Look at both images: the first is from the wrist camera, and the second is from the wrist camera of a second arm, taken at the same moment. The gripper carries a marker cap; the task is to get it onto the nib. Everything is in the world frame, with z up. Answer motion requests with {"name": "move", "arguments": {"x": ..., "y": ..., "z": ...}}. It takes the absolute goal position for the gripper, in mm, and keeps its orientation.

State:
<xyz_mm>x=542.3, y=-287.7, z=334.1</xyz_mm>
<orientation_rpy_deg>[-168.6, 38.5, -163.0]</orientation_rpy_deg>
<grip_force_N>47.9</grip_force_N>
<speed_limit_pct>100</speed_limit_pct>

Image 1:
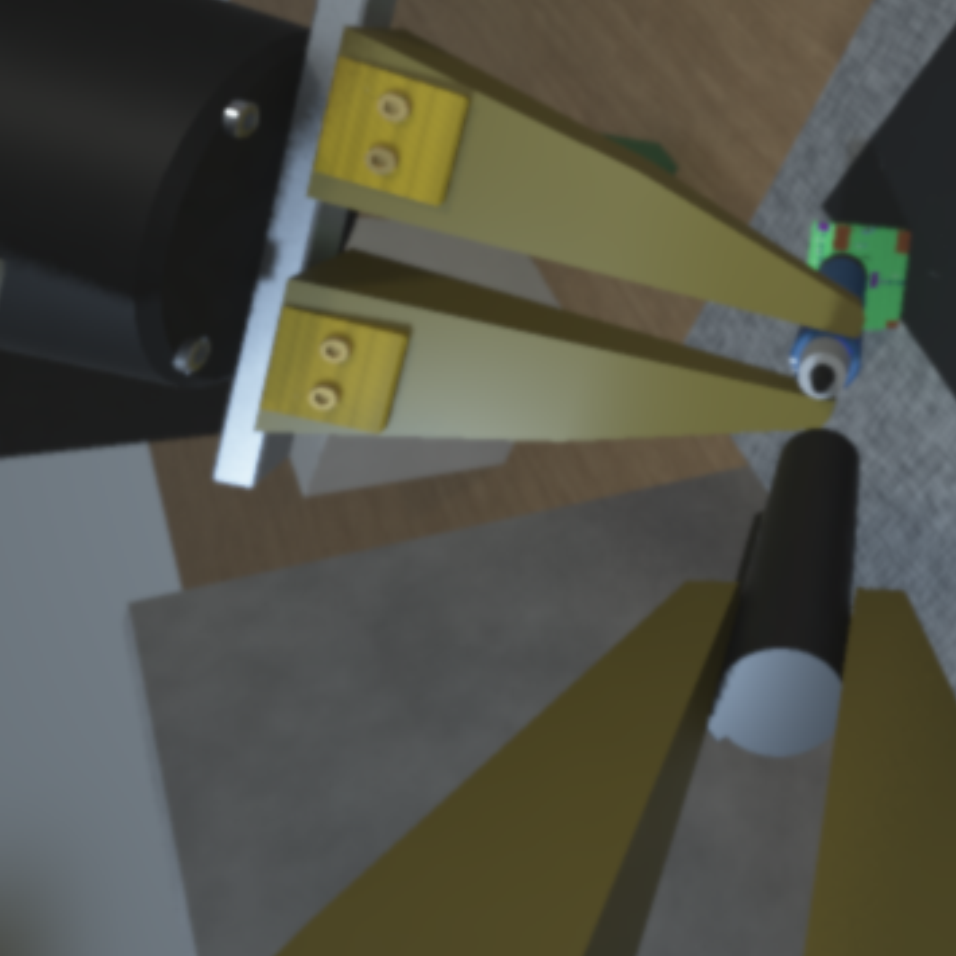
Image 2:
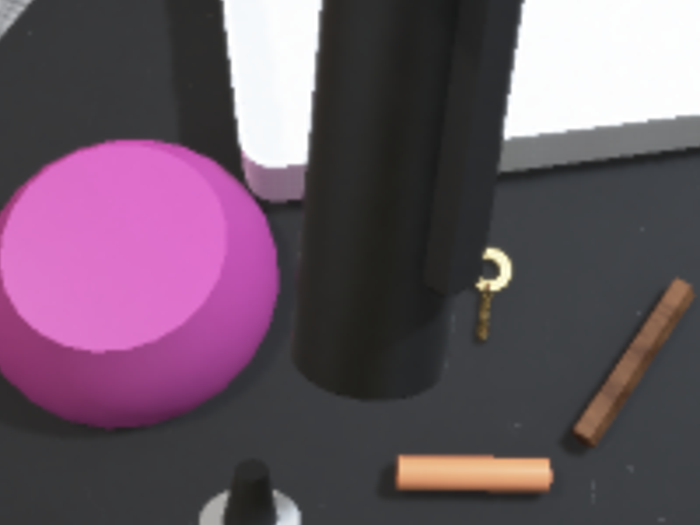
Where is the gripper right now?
x=542.3, y=-287.7, z=334.1
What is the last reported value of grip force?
47.9 N
